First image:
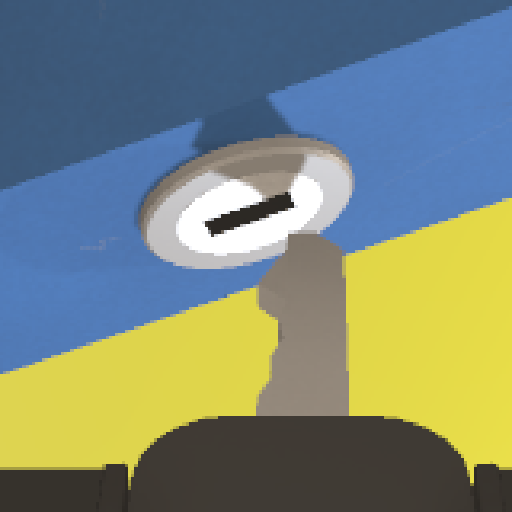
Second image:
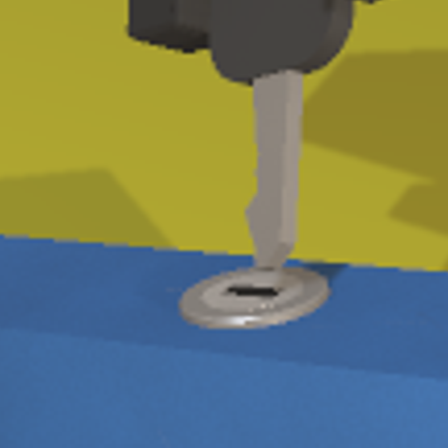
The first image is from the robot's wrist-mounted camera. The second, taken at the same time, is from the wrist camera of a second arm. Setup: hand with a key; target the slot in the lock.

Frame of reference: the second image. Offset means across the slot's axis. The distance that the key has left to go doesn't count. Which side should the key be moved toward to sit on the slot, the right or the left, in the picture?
left
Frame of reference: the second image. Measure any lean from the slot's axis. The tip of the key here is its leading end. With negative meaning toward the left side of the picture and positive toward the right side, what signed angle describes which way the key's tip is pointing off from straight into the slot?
-11.0°
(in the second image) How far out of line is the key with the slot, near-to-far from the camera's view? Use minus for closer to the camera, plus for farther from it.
-2.9 mm
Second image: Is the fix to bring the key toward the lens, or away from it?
Away from the lens, 2.9 mm.
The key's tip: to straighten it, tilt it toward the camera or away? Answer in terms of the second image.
Away, by 30.7°.
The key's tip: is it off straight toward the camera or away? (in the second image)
Toward, by 30.7°.
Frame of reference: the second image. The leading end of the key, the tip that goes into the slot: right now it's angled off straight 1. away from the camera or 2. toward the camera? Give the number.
2
